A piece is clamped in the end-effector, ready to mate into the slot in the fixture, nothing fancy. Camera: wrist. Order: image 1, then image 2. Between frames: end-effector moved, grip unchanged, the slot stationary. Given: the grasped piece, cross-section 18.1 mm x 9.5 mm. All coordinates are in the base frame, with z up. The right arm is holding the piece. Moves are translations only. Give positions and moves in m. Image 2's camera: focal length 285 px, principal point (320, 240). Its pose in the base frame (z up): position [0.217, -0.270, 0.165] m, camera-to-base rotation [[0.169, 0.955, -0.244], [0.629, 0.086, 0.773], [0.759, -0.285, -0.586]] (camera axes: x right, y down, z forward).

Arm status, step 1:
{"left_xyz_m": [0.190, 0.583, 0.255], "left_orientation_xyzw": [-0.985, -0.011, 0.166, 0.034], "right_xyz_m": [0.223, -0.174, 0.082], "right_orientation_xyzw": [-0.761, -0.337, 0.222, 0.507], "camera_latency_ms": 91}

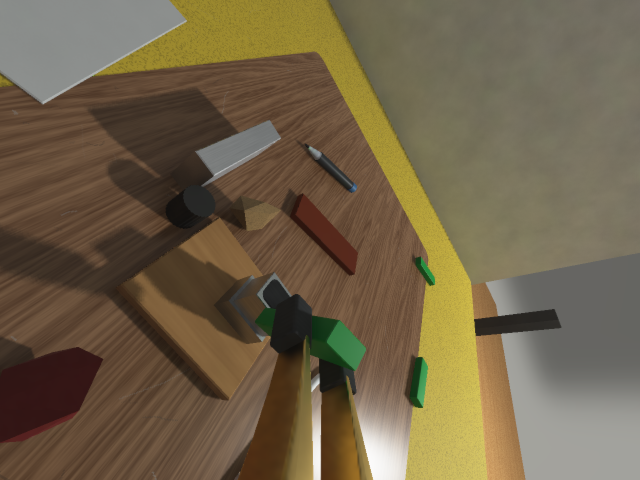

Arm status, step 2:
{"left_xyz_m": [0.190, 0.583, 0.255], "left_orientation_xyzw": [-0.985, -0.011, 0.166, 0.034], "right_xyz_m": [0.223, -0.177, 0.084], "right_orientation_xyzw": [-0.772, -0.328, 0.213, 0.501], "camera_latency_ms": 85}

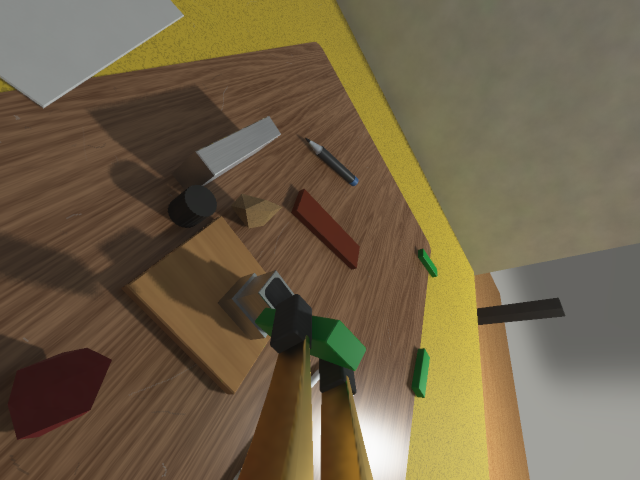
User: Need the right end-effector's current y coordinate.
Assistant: -0.177 m

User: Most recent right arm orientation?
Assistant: [-0.772, -0.328, 0.213, 0.501]

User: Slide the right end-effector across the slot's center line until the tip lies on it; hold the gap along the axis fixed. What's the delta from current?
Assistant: [-0.013, 0.014, 0.000]
